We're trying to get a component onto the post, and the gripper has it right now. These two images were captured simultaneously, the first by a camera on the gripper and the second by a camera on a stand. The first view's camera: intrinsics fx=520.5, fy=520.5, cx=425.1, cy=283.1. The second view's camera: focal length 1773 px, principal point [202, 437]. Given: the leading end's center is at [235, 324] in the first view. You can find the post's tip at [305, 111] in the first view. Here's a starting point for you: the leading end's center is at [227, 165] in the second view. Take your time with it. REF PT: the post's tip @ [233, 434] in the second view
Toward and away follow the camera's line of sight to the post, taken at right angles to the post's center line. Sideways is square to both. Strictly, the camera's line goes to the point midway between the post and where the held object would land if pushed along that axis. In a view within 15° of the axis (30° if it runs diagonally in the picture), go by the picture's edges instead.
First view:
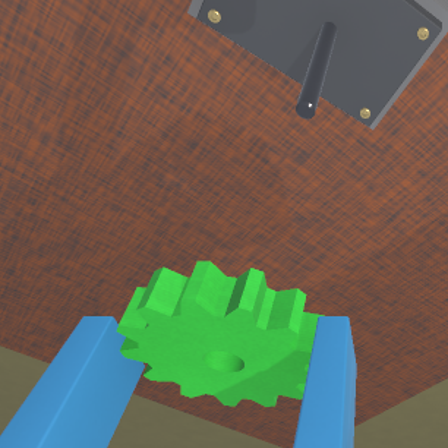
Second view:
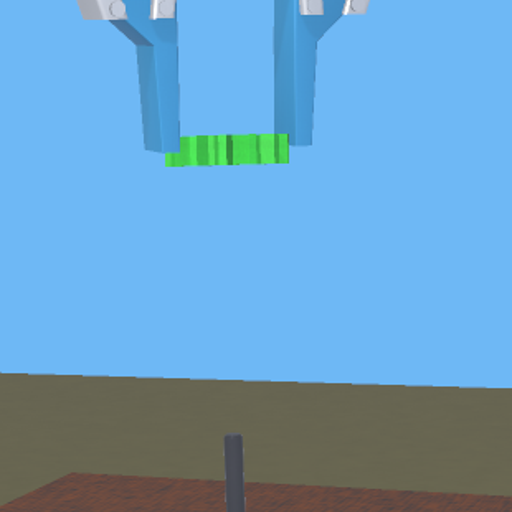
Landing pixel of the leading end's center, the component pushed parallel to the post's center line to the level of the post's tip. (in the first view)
[301, 109]

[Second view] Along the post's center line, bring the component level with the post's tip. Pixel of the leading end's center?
[236, 434]

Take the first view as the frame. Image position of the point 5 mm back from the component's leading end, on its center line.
[229, 344]

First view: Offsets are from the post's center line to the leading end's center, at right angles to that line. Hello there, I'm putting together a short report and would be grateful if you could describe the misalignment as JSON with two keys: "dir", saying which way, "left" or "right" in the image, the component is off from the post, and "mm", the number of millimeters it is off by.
{"dir": "left", "mm": 1.2}

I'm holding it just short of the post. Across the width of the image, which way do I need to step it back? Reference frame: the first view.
To the right.

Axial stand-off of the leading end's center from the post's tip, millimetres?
85.6 mm

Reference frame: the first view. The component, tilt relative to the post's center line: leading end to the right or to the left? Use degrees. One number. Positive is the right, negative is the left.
0

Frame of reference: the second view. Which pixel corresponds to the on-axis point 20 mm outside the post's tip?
[230, 372]

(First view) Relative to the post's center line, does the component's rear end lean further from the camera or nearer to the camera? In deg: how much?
further, 3°

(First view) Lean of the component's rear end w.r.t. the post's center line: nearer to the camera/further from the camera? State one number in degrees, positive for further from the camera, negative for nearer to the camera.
3

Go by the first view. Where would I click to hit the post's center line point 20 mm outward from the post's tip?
[294, 147]
